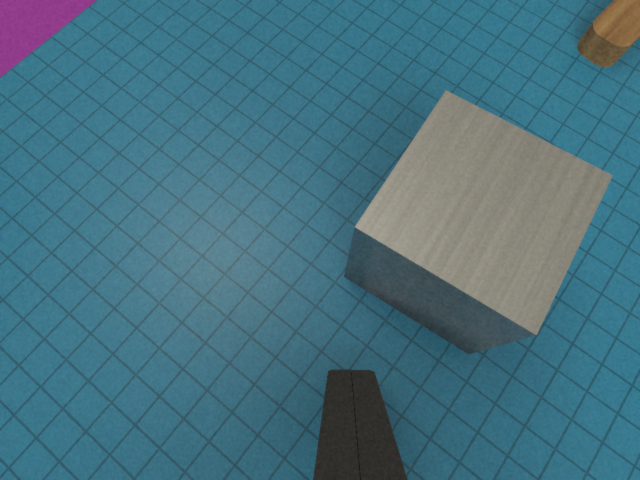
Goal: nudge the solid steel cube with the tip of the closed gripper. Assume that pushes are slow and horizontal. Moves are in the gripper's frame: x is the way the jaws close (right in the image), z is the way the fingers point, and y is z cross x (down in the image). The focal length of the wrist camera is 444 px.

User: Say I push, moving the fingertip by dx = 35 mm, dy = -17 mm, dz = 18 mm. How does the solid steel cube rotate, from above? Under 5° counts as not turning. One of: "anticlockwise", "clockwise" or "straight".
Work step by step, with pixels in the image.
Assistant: The push goes from [350, 377] to [455, 301].
In the image, it goes mostly right.
The center of mass is at [458, 233]. Projected to the push's height, it's at [446, 247].
The push's line passes below the center of mass.
Pushing right, below the center of mass, turns it counterclockwise.
Answer: anticlockwise
